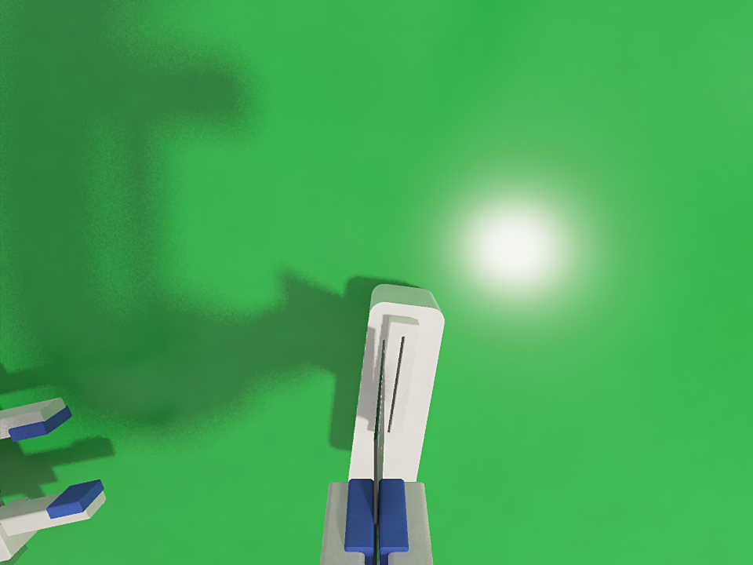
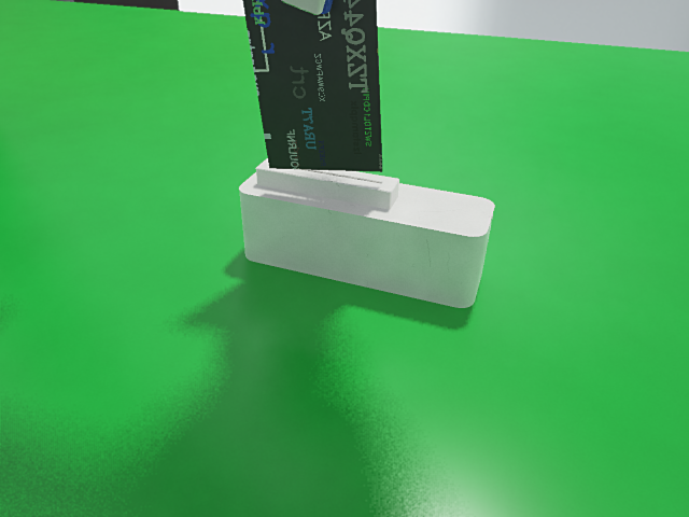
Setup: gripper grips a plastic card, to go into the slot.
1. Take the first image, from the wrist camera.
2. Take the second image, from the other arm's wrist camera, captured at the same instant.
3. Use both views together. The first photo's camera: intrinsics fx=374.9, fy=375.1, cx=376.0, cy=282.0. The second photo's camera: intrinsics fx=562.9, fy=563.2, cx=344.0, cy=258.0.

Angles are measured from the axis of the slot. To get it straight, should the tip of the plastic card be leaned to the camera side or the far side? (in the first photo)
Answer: Lean it 5° to the camera side.
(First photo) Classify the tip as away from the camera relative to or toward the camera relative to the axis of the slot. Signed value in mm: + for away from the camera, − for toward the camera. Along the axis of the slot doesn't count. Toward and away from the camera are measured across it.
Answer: 0.5
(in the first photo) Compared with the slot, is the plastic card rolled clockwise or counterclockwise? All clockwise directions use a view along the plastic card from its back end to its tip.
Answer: counterclockwise
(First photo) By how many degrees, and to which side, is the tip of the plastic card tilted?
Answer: 2° to the right
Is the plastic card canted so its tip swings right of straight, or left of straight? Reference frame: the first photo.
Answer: Right
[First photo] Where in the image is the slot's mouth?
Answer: x=395, y=386
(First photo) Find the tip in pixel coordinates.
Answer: x=383, y=392
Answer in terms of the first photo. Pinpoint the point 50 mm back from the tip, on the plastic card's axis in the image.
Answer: x=380, y=452
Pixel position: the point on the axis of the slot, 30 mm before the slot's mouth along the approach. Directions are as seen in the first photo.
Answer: x=398, y=421
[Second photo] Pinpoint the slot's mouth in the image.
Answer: x=326, y=173
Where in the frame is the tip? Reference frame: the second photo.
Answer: x=324, y=170
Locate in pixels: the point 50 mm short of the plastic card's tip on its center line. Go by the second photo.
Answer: x=313, y=59
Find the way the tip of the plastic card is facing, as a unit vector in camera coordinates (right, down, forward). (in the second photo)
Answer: [0.07, 0.83, 0.56]
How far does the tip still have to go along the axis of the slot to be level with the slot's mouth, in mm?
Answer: 4.4 mm
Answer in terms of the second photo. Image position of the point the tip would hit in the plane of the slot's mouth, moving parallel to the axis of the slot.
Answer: x=324, y=178
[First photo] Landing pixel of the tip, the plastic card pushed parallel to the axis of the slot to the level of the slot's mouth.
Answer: x=383, y=387
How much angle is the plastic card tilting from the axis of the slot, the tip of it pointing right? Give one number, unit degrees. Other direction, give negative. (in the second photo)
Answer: 5
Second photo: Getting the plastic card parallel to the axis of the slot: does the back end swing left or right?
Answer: right
